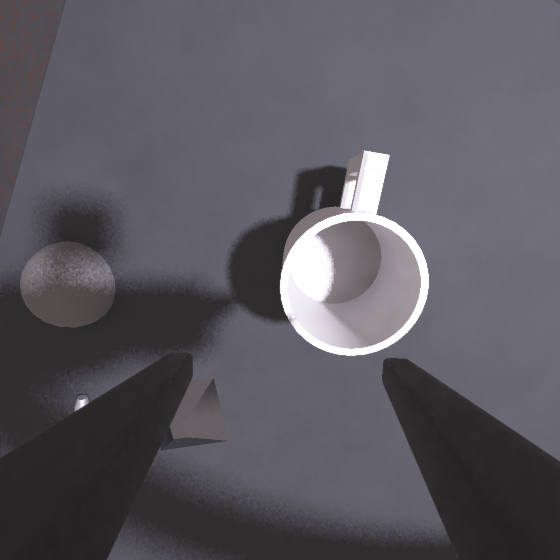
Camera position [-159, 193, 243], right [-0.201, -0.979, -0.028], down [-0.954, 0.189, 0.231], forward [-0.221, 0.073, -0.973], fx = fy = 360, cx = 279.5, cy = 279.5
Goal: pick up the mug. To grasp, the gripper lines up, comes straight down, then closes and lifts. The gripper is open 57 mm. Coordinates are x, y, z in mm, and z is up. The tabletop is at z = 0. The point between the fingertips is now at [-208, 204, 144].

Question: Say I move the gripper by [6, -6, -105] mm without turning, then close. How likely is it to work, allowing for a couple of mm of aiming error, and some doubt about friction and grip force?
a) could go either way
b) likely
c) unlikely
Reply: b

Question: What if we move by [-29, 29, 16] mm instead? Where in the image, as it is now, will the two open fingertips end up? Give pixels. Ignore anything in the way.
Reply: [105, 500] and [306, 507]

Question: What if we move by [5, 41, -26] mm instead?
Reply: [103, 340] and [253, 344]

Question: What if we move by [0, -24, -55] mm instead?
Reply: [276, 299] and [405, 302]
